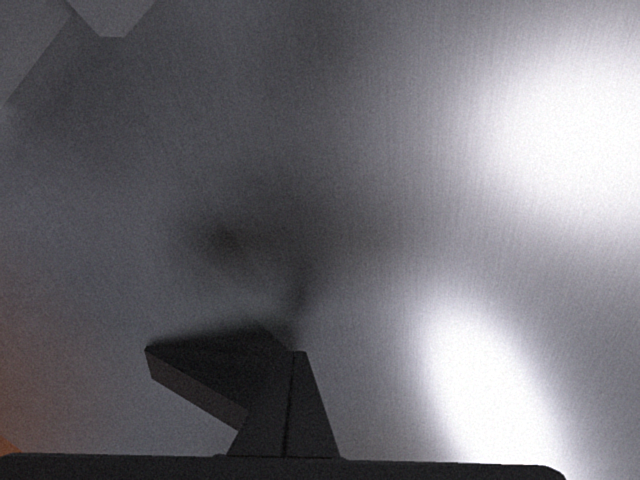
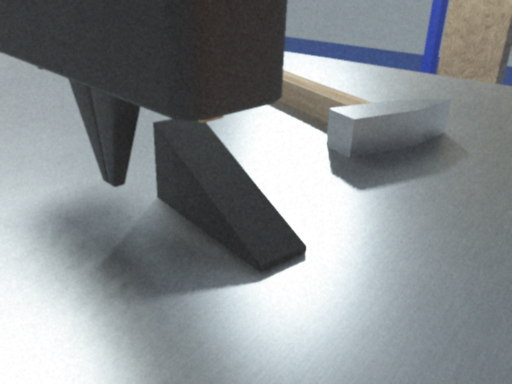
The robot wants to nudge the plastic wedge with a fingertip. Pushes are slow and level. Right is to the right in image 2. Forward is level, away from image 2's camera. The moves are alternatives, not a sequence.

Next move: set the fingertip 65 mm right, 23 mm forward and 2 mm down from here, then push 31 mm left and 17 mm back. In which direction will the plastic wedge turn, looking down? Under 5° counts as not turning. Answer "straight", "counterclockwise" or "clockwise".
counterclockwise

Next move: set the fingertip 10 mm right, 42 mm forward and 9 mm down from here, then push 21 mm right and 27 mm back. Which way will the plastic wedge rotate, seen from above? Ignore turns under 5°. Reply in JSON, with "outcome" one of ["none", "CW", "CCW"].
{"outcome": "none"}

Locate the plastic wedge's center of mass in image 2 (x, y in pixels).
(210, 187)

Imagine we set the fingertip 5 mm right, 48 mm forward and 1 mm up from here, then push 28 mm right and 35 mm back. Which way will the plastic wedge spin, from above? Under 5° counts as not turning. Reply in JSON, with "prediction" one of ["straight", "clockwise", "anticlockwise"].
{"prediction": "straight"}

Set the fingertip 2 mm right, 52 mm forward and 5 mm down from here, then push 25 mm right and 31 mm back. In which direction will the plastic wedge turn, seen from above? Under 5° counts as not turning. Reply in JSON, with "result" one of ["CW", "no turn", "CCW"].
{"result": "no turn"}

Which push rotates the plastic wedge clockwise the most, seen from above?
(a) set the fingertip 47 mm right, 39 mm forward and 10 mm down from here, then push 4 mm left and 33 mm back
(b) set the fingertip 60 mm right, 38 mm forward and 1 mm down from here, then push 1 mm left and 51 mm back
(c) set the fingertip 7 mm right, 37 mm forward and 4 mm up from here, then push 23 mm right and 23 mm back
(b)

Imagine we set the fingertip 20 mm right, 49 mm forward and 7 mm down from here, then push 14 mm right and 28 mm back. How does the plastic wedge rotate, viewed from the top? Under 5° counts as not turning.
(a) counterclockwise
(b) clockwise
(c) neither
c

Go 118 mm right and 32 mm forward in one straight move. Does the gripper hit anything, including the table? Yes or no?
Yes

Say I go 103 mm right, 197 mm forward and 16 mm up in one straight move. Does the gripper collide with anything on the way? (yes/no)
yes
